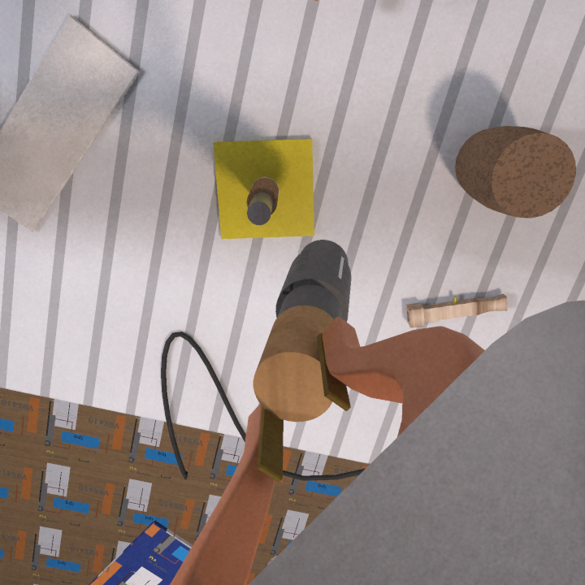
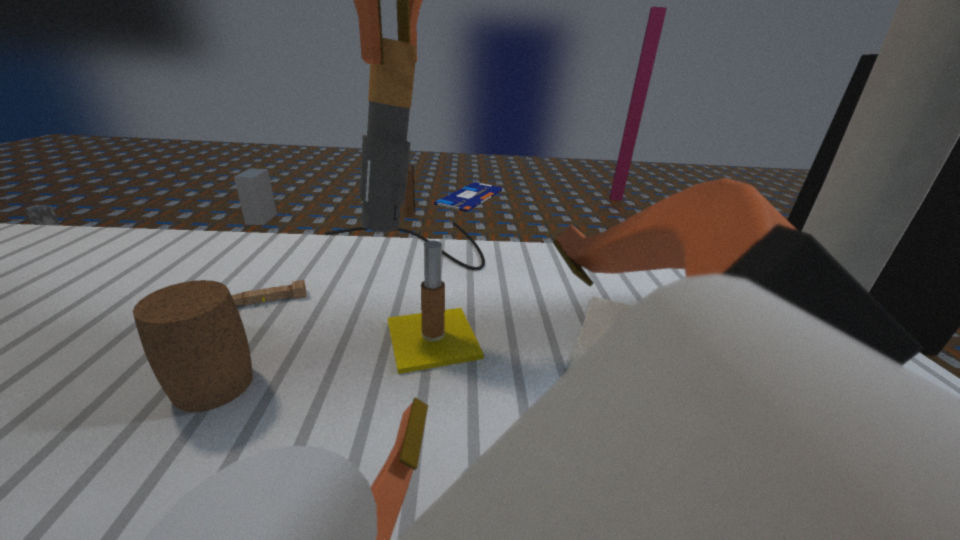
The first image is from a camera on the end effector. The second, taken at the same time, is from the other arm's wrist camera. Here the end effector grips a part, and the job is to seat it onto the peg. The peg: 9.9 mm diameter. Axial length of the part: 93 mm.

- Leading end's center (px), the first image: (323, 263)
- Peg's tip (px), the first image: (258, 213)
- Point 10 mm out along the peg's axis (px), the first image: (257, 218)
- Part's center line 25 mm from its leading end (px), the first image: (317, 286)
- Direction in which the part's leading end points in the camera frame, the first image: [0.14, -0.40, 0.91]
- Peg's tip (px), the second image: (432, 244)
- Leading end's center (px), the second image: (380, 226)
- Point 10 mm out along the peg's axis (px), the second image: (432, 227)
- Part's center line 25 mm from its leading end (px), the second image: (383, 182)
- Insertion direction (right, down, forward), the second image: [-0.05, 0.88, 0.47]
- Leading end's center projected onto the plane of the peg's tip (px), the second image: (380, 232)
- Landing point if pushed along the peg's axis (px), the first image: (322, 260)
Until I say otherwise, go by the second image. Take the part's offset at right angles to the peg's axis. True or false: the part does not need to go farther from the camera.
True
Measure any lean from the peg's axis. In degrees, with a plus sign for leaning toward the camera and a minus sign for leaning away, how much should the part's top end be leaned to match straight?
+4.8°
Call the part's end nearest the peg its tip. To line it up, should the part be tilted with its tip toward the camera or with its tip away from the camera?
Tilt it 4.8° with its tip away from the camera.
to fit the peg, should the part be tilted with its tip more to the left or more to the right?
right
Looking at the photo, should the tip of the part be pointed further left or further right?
It should be pointed further right.
